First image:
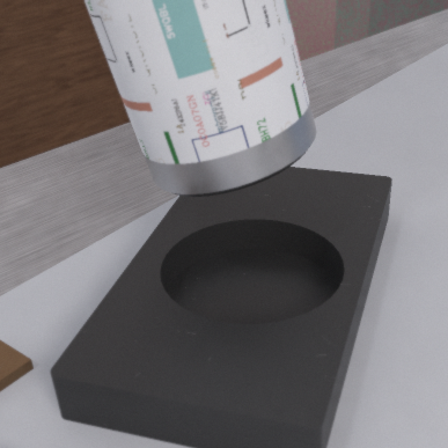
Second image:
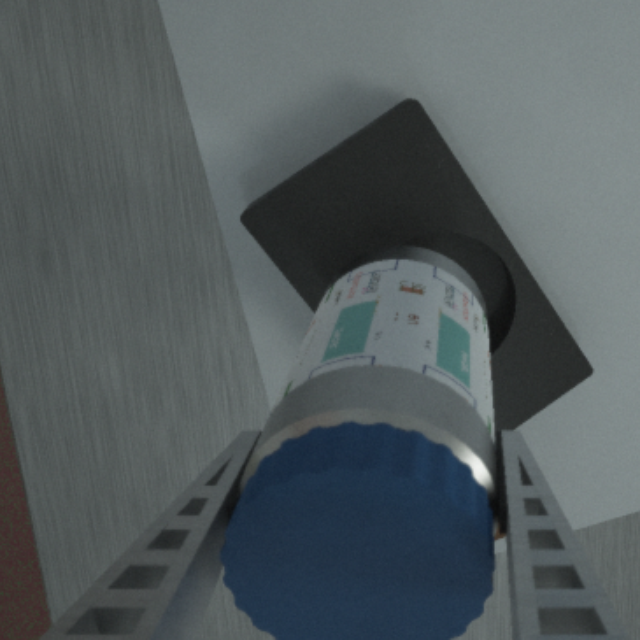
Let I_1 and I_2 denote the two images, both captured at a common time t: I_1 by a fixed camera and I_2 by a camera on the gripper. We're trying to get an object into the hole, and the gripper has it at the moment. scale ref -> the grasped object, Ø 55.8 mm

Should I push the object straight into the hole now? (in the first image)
No. Tilt the object's tail end 14° right and 3° toward the camera, pivoting on its leading end. Move the object 4 mm right and 19 mm toward the camera. Then push it straight in.
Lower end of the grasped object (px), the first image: [234, 156]
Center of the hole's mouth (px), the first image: [251, 266]
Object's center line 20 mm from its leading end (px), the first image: [217, 99]
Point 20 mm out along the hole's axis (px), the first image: [250, 214]
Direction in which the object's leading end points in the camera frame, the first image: [0.29, 0.81, 0.52]
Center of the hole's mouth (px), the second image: [442, 306]
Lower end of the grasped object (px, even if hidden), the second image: [405, 318]
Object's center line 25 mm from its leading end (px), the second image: [397, 361]
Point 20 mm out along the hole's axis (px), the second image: [450, 326]
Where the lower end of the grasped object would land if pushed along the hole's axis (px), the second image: [397, 288]
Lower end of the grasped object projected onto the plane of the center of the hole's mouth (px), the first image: [238, 236]
